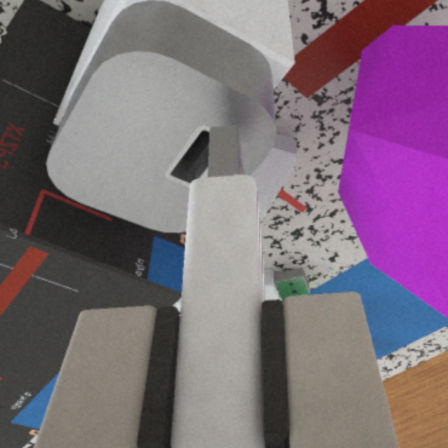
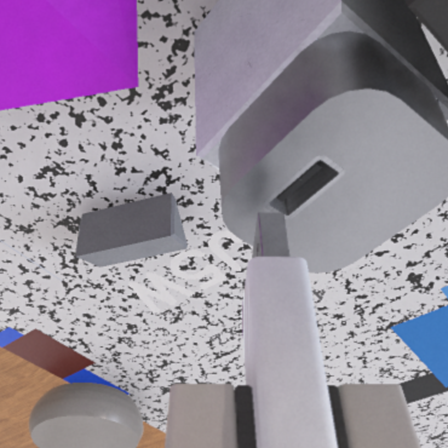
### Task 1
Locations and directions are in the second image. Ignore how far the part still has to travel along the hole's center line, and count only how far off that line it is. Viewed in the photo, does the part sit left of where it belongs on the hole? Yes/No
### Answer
Yes
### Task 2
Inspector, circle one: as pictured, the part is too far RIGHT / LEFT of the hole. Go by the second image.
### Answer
Left
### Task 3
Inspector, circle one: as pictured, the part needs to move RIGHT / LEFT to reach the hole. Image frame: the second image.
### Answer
Right
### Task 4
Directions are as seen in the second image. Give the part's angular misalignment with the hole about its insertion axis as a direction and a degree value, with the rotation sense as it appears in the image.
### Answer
anticlockwise 37 deg
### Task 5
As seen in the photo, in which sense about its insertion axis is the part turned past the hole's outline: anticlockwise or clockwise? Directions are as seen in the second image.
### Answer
anticlockwise
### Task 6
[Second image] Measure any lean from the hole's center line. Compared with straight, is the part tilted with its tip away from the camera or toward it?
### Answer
It's tilted with its tip away from the camera.
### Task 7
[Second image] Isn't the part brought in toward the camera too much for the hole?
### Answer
No
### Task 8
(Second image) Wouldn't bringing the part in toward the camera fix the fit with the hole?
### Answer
Yes
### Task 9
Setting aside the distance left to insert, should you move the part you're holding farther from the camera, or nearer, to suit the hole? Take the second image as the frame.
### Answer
Nearer
